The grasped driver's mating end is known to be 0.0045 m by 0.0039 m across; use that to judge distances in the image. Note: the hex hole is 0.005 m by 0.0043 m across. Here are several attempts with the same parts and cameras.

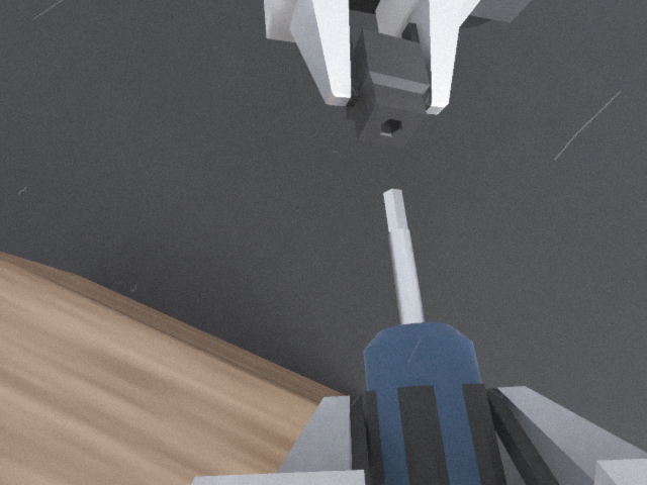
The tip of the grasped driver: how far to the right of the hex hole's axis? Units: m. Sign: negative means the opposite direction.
-0.002
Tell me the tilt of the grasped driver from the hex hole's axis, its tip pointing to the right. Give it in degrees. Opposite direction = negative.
0
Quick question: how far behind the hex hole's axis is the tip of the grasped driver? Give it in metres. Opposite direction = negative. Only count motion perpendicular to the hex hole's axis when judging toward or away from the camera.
0.003
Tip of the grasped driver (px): (392, 193)
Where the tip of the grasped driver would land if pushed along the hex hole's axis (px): (384, 139)
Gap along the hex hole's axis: 0.015 m

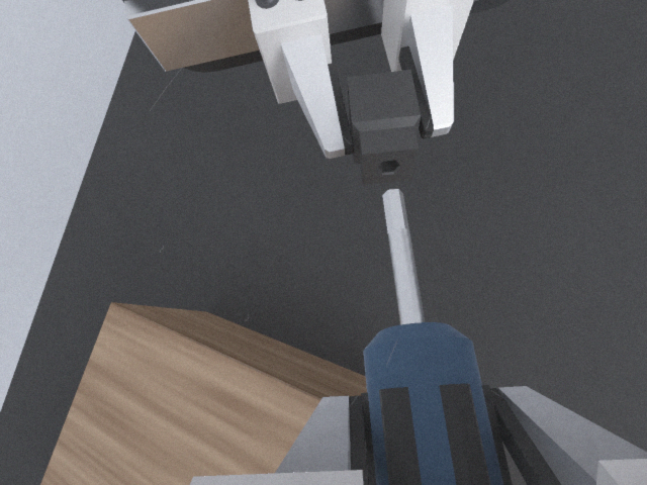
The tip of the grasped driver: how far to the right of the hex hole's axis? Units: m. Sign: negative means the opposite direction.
0.000
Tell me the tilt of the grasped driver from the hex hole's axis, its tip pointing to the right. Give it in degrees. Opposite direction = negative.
0
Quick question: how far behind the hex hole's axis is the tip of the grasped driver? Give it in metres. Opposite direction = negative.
0.000
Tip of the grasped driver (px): (392, 193)
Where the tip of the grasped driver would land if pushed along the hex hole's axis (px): (388, 167)
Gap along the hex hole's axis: 0.007 m

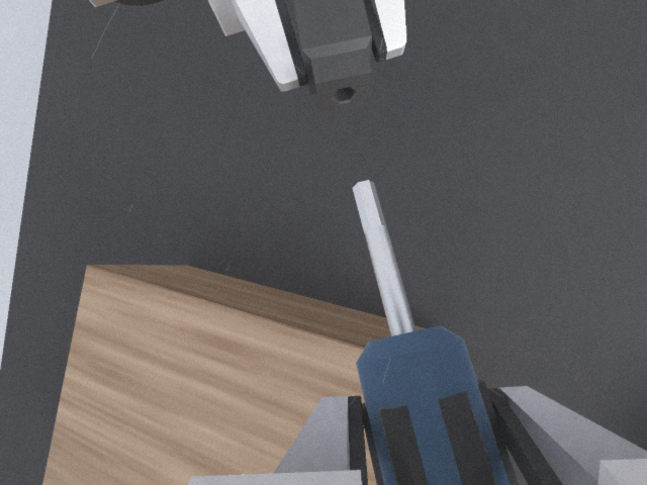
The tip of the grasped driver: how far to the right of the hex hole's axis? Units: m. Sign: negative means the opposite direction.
0.000
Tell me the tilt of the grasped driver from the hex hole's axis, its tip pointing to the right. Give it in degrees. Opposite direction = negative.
-3
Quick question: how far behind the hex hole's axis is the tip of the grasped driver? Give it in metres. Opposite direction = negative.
-0.001
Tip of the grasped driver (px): (362, 184)
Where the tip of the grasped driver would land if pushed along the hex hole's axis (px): (343, 92)
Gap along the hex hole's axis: 0.023 m

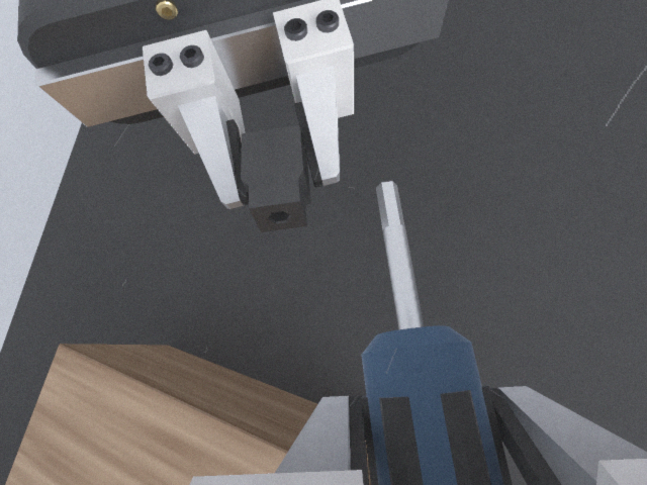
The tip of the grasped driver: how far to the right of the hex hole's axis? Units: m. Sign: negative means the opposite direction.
0.025
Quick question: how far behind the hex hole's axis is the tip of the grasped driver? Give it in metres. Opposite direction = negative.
-0.012
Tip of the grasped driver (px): (386, 185)
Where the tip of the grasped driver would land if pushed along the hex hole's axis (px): (383, 174)
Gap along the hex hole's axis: 0.003 m

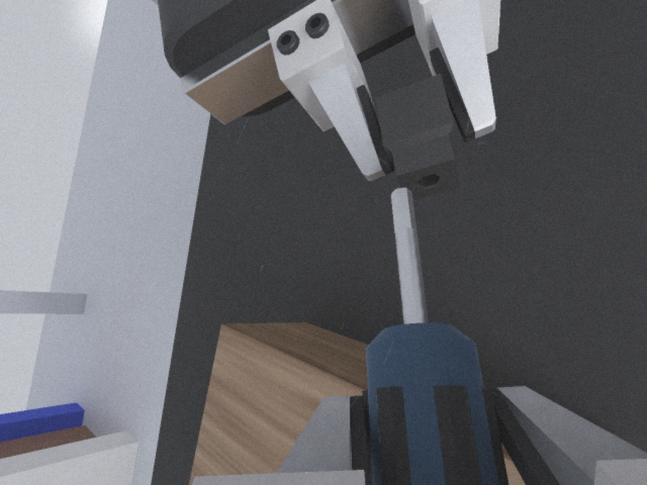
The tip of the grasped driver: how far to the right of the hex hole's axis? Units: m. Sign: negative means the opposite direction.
-0.006
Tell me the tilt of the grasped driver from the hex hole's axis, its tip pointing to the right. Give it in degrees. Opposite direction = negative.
2
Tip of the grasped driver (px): (401, 192)
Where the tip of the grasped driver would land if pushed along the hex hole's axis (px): (399, 184)
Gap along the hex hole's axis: 0.002 m

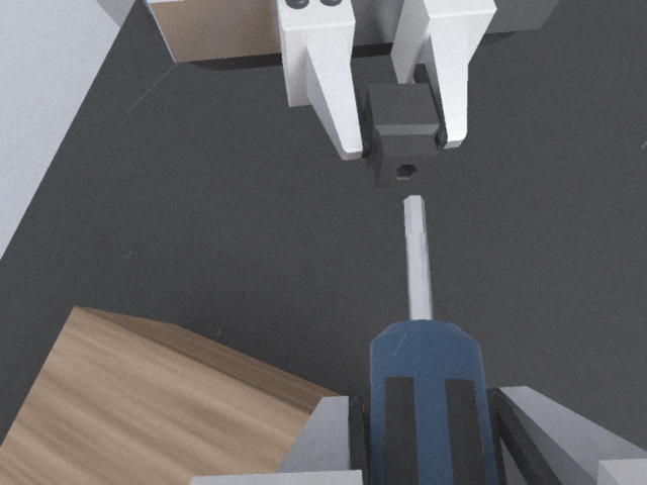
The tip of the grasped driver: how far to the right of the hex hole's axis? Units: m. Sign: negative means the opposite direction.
0.001
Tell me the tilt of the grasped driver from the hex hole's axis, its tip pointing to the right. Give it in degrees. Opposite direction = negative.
6
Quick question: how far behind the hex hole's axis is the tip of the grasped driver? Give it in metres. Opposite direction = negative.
0.001
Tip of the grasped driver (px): (413, 199)
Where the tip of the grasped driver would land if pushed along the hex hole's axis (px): (408, 175)
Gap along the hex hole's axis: 0.007 m

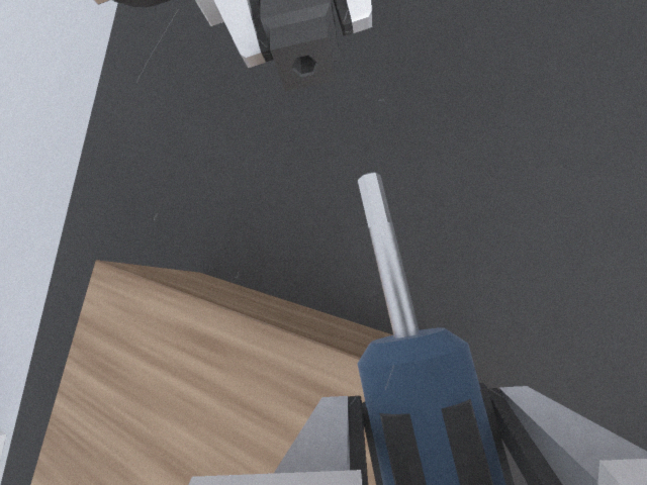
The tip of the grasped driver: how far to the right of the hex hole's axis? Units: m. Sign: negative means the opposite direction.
0.010
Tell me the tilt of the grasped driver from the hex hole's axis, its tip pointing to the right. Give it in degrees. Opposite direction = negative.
-6
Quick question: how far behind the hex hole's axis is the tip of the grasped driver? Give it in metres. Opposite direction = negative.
0.002
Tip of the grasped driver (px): (368, 176)
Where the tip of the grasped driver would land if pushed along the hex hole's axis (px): (352, 68)
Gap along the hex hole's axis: 0.028 m

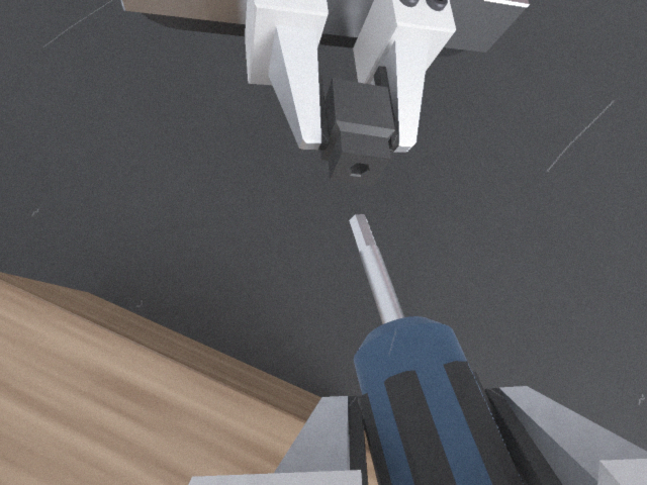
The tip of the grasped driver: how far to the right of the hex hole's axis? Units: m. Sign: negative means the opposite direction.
-0.002
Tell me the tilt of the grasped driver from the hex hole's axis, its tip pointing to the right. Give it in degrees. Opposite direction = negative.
-11
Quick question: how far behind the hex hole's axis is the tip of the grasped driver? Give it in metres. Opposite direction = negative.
0.004
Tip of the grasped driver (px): (357, 219)
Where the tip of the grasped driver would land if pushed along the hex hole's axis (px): (353, 179)
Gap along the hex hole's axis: 0.012 m
